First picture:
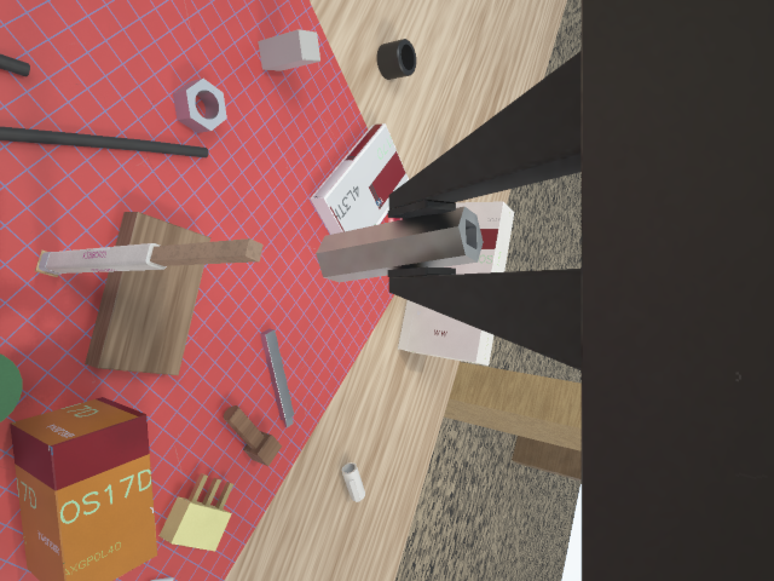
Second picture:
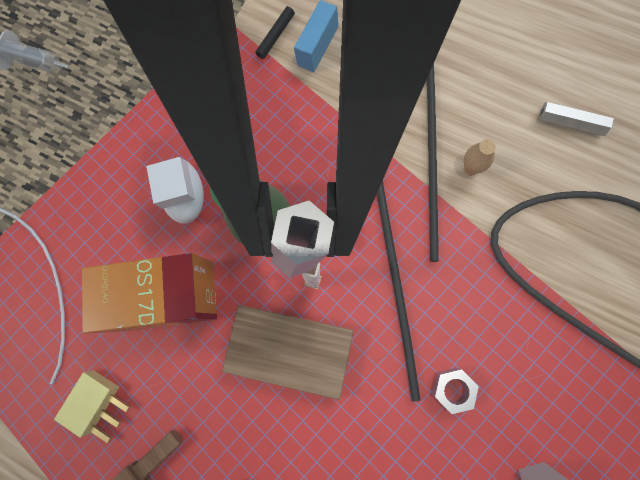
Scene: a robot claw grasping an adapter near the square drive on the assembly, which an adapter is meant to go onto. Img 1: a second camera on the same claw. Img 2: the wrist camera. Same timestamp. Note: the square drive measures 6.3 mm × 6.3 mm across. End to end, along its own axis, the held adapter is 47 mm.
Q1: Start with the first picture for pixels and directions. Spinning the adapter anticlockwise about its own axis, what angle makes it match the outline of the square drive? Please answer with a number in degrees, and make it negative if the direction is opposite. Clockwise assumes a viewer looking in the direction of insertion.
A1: -5
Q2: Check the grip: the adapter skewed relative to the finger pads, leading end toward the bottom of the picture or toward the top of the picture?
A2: down
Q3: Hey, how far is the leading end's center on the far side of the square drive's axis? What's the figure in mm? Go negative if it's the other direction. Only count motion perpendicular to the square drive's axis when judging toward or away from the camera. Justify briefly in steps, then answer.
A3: Leading end at [331, 259], square drive at [254, 250]
Gap along the axis ≈ 29.5 mm
Pushed straight on, it lands at [265, 262]
Its miss has a component of 10.1 px further from the camera
Scale that way ≈ 2.24 px/mm
Offset = 10.1 / 2.24 = 4.5 mm
So: 4.5
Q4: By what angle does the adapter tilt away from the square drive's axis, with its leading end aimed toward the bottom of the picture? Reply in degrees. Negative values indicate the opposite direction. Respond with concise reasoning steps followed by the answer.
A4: Leading end at [331, 259]
30 mm back along its center line: [414, 244]
If it were straight, that would be at [413, 255]
The difference has a component of 11.1 px toward the top of the picture
At about 3.58 px/mm, that's 11.1 / 3.58 = 3.1 mm
Its tail end leans asin(3.1 / 30) = 6° that way, so its leading end points toward the bottom of the picture
So: 6
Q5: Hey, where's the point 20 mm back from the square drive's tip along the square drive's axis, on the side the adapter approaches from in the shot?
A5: [297, 247]
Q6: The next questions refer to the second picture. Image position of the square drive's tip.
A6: [307, 253]
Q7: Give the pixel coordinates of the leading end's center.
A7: [293, 256]
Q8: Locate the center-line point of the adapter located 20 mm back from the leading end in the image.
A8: [296, 248]
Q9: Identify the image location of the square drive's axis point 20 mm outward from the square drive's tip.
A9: [305, 246]
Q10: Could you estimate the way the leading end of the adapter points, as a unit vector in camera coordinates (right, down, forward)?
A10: [-0.11, 0.15, 0.98]
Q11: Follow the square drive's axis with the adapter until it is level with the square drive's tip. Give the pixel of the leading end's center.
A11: [298, 265]
